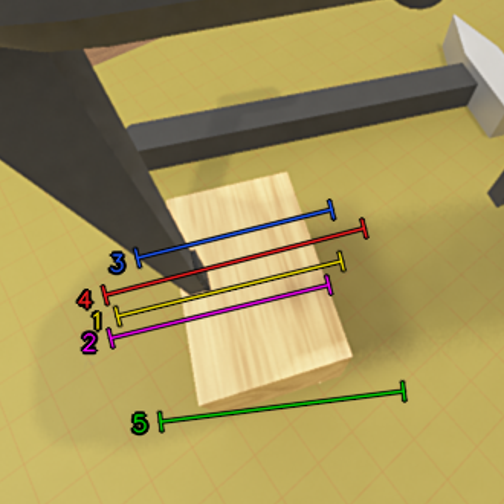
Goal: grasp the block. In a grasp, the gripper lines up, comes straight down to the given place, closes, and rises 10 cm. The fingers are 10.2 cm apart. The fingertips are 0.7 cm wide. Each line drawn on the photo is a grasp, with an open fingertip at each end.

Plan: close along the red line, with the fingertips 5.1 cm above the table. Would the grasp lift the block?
No
